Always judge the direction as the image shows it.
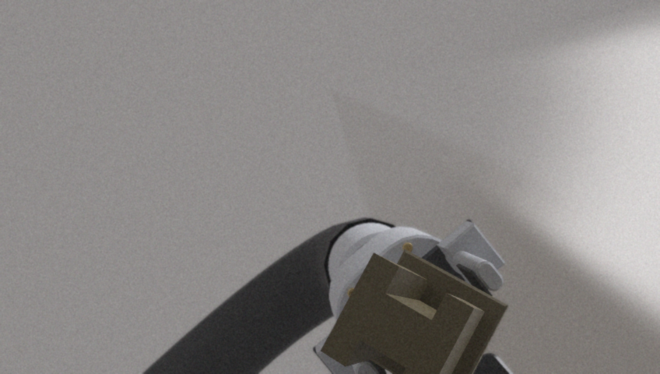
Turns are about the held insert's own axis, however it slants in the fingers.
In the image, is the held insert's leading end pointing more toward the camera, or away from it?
Toward
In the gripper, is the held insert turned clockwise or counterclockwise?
Counterclockwise
